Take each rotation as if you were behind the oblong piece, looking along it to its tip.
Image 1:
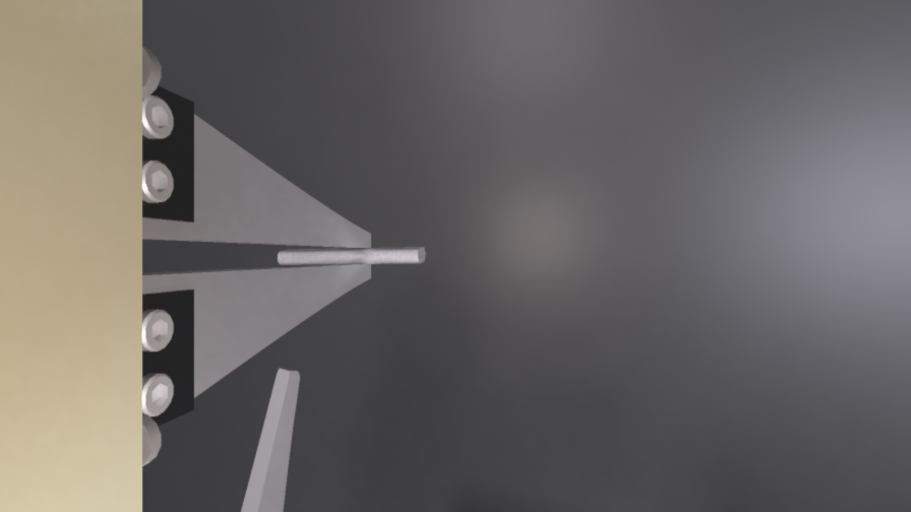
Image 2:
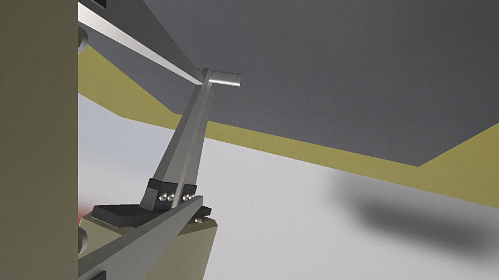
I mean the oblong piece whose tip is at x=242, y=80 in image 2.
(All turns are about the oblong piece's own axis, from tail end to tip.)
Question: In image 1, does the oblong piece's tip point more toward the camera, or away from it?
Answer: away
